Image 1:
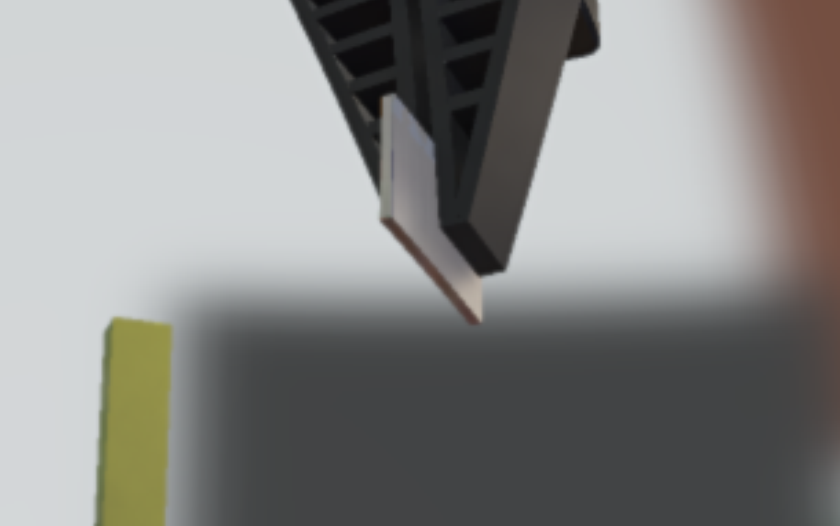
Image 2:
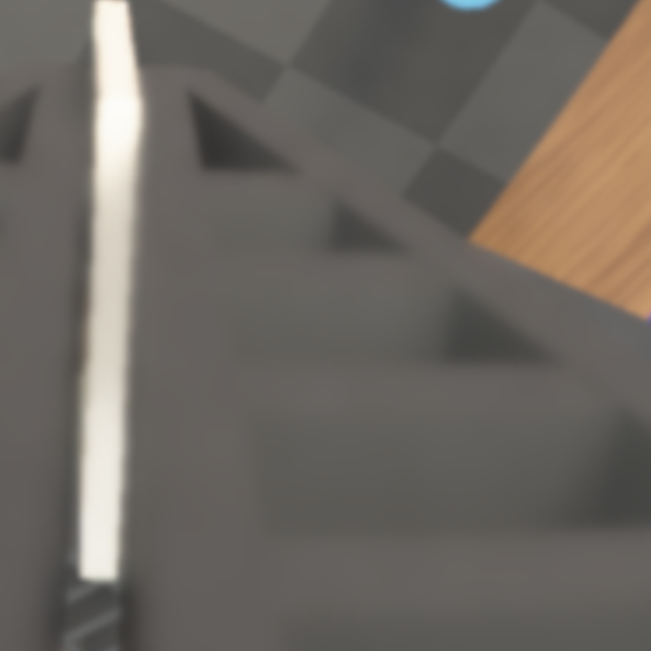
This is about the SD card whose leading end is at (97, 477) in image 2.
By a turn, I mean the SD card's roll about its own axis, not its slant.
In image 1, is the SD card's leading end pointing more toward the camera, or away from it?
Toward
